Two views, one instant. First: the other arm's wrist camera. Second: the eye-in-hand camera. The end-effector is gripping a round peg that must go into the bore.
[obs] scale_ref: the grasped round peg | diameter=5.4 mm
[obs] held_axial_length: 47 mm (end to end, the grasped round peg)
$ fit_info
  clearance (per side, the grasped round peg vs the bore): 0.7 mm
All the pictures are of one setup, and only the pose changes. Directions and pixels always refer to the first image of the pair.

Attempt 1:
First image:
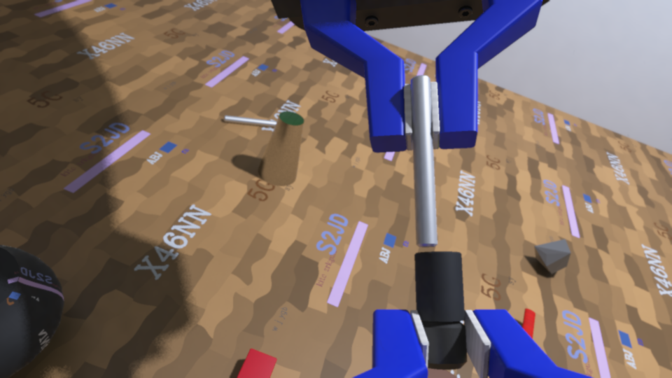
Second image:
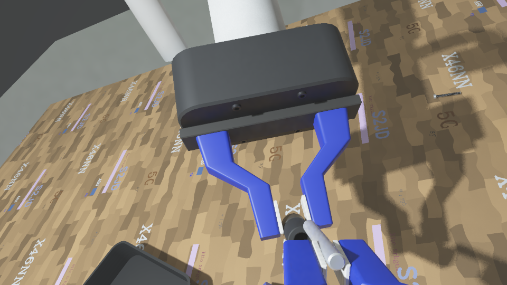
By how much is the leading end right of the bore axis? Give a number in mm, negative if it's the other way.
-2.8
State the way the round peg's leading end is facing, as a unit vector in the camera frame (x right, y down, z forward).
[0.00, 0.98, -0.20]

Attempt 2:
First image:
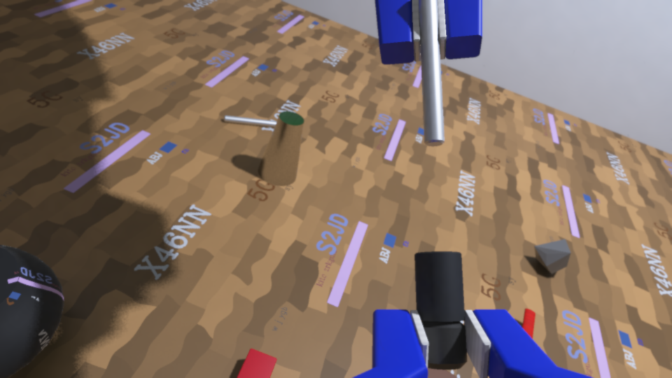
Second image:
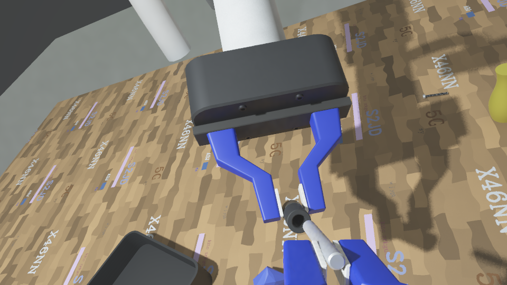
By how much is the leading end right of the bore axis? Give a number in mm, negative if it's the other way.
0.4
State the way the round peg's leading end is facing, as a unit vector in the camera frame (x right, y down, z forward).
[0.01, 0.98, -0.19]

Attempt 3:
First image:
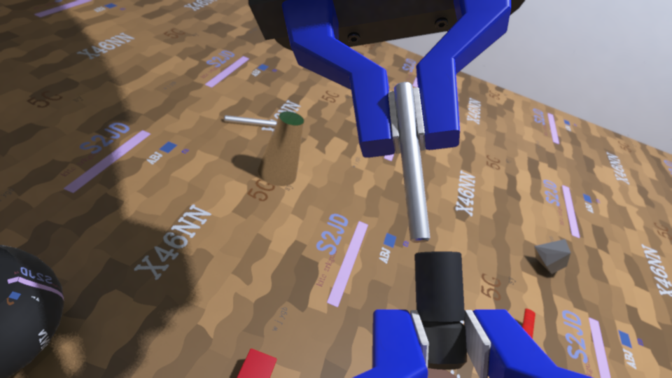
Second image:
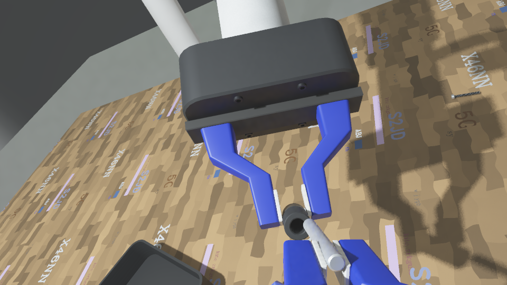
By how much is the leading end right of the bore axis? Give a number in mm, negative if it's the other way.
-4.5
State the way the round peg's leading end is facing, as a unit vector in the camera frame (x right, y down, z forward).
[0.06, 0.96, -0.26]

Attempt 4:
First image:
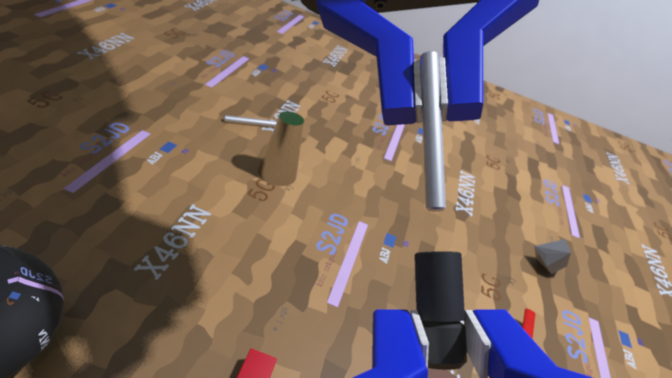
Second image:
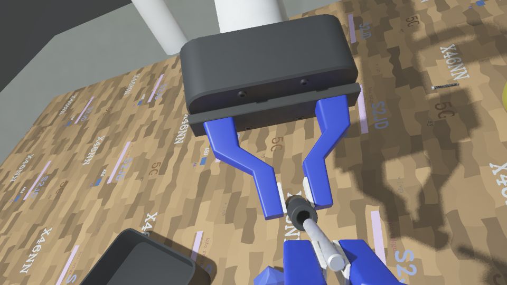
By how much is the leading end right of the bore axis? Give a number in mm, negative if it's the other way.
0.0
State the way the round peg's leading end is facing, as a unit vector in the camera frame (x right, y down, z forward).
[0.00, 0.98, -0.20]

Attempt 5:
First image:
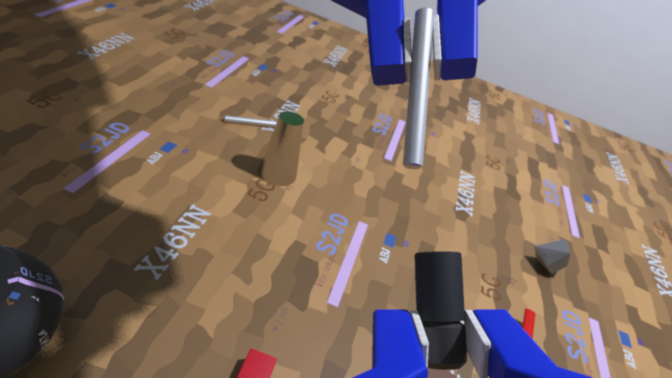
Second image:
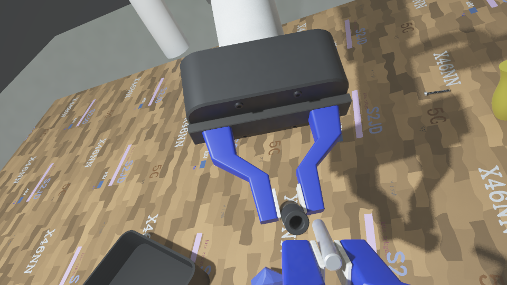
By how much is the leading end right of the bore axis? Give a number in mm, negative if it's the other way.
-5.9
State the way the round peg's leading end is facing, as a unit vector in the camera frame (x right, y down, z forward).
[-0.11, 0.98, -0.18]
